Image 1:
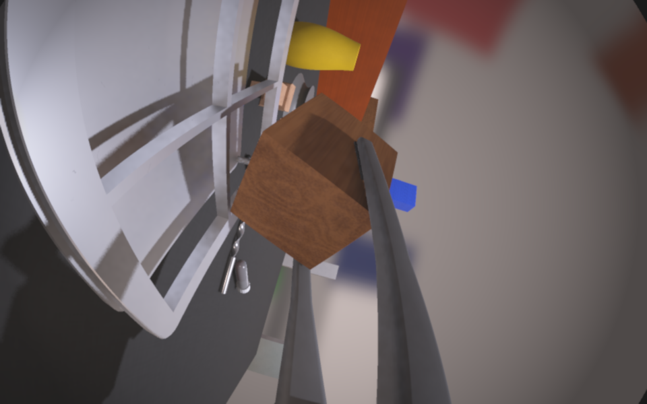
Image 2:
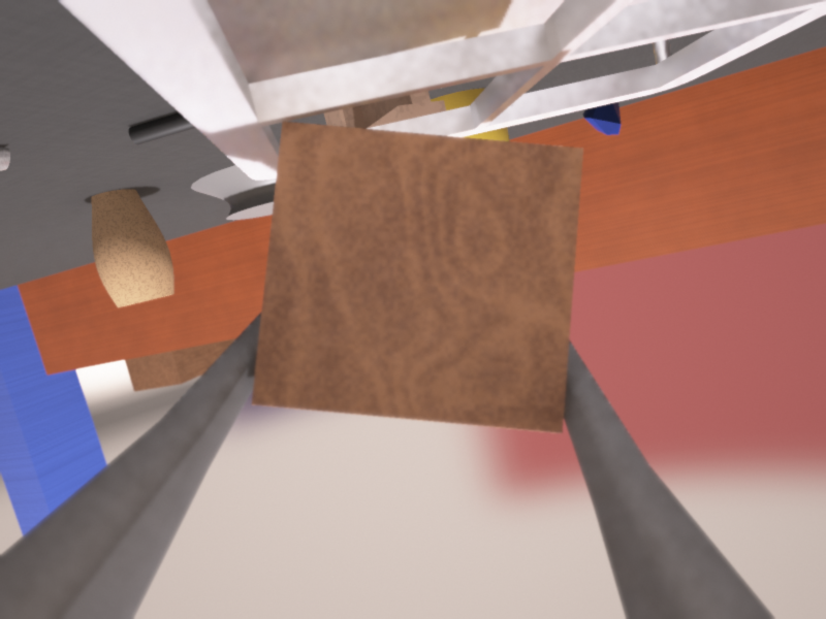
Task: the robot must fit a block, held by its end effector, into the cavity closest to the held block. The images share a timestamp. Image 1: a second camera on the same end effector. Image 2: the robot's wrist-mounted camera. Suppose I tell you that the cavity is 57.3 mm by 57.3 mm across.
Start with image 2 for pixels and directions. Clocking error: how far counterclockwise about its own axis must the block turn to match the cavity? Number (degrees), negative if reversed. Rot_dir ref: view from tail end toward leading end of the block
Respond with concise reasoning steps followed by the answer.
Across its leading end, its midline runs from [310, 168] to [547, 189]
Matched to the cavity, that would run from [308, 163] to [543, 193]
So it's rolled about 7° counterclockwise
Answer: -7

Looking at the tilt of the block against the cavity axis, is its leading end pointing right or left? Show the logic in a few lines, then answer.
Leading end at [428, 178]
50 mm back along its center line: [409, 390]
If it were straight, that would be at [475, 378]
The difference has a component of 65.3 px left
At about 4.17 px/mm, that's 65.3 / 4.17 = 15.7 mm
Its tail end leans asin(15.7 / 50) = 18° that way, so its leading end points right
Answer: right

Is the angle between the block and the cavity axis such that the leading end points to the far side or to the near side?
far side

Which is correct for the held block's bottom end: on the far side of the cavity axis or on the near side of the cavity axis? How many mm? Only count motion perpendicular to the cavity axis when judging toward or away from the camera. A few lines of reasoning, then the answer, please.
Image 2: leading end at [428, 178], cavity at [392, 128]
Image 1: leading end at [274, 149], cavity at [253, 145]
Let g be the gap along the axis, d the offset away from image 2's camera, and s the offset to the right in image 2
s ≈ 5.7 mm
In image 2 it looks 13.1 mm out along the axis: 0.98 g + 0.19 d = 13.1
In image 1 it looks -0.8 mm across the axis (down is positive): -0.63 d - 0.77 s = -0.8
Solving: g = 14.5 mm, d = -5.7 mm
Answer: 5.7 mm to the near side

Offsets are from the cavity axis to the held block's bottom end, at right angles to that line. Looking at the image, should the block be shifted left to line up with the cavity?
Yes

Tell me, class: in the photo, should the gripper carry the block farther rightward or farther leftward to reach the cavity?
It should carry it farther leftward.
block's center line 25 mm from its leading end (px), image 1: [313, 178]
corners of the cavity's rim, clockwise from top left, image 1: [230, 112], [277, 86], [267, 164], [231, 215]
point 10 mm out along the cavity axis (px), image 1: [270, 149]
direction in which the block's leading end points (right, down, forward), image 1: [-0.79, -0.60, -0.11]
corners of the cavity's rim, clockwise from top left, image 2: [261, 126], [545, 65], [475, 129], [286, 171]
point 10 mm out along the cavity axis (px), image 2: [402, 168]
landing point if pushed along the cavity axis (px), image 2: [414, 117]
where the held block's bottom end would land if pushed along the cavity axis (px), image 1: [249, 143]

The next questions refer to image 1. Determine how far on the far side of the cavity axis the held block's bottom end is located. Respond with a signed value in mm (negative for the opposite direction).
-8.0

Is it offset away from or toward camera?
Toward
